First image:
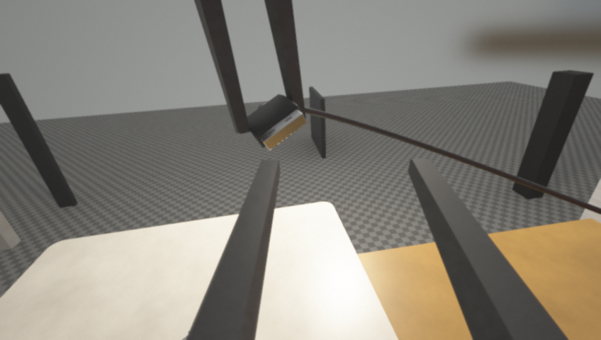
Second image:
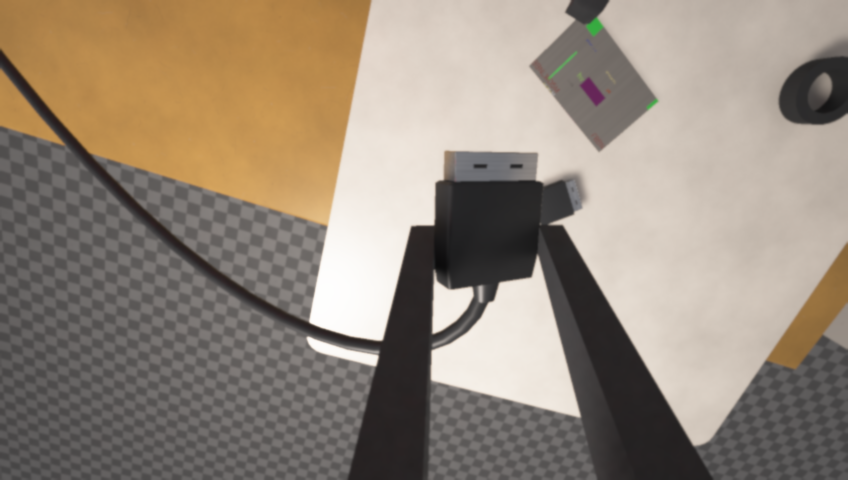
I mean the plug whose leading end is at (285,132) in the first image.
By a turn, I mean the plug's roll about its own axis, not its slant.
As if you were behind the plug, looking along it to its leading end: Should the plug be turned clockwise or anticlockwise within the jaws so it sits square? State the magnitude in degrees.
anticlockwise, 28°
